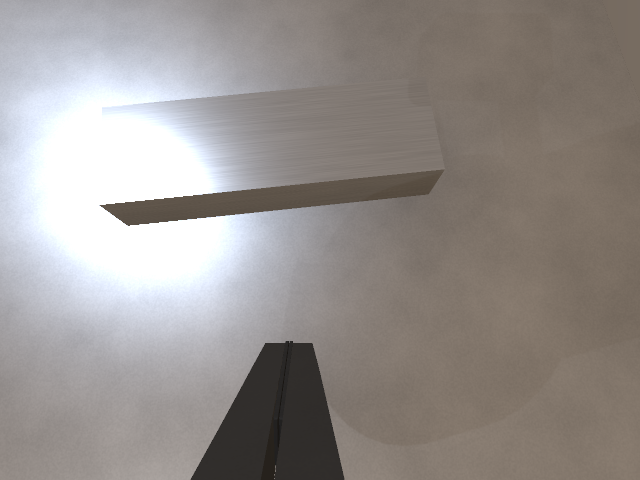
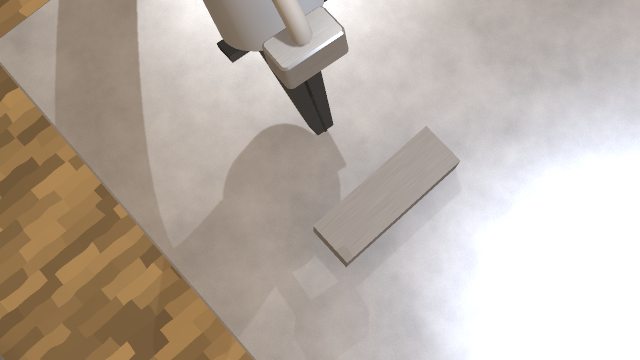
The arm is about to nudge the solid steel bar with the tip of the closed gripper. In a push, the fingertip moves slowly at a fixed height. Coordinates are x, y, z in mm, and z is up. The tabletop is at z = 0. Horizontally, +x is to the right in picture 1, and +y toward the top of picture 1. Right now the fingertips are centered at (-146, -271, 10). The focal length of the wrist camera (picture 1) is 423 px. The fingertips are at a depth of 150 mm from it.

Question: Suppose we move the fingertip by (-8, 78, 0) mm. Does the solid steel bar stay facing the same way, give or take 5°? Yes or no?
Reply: Yes

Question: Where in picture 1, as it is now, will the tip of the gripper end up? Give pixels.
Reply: (274, 159)
